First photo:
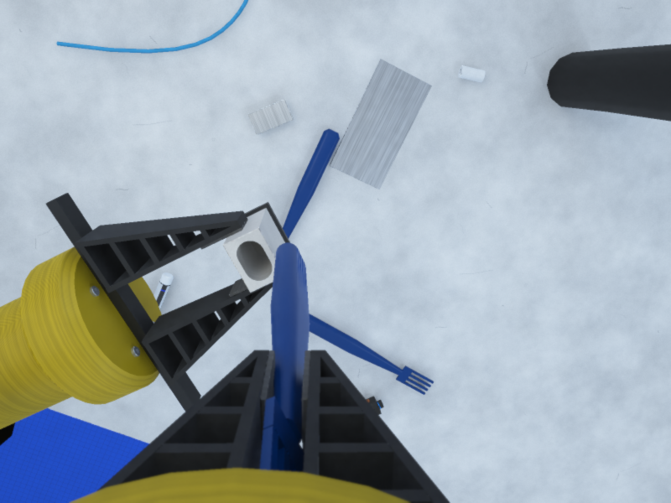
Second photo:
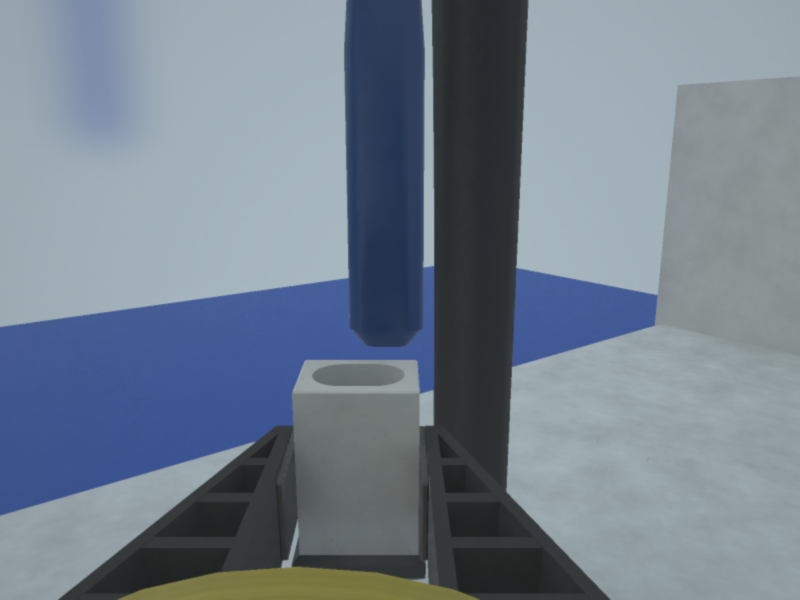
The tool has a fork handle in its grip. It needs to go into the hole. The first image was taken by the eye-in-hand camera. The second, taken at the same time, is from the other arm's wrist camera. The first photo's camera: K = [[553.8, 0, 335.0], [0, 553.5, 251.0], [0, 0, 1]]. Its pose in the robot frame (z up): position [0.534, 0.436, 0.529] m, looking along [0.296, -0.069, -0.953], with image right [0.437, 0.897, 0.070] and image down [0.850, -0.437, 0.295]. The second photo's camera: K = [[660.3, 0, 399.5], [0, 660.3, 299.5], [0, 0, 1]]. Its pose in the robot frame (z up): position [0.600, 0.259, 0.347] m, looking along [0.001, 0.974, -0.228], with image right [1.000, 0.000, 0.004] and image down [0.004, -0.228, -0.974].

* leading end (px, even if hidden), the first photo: (291, 258)
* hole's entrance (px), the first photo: (254, 261)
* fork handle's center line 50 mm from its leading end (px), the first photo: (290, 301)
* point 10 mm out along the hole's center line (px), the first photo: (251, 268)
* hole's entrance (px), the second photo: (358, 374)
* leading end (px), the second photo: (386, 343)
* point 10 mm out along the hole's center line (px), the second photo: (357, 327)
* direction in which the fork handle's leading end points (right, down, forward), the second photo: [0.00, 0.97, 0.22]
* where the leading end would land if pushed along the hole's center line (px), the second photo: (386, 349)
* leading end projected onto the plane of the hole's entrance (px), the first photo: (291, 256)
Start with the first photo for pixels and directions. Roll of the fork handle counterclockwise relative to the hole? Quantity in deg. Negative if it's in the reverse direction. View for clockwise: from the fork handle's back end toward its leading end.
-3
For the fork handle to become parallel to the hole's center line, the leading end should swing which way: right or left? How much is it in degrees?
right, 2 degrees
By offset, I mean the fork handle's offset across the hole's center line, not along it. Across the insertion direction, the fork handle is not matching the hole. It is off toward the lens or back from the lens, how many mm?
Toward the lens, 5 mm.
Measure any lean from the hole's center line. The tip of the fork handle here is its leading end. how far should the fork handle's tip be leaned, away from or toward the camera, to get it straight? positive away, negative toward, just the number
-2°
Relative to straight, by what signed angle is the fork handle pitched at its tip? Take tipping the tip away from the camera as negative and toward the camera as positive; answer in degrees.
-2°
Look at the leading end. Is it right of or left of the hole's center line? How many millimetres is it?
right, 15 mm
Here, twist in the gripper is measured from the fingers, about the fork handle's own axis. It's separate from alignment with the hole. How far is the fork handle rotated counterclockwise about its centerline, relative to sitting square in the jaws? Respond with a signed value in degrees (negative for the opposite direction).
23
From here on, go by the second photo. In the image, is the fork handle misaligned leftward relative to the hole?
No
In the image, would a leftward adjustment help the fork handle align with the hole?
Yes
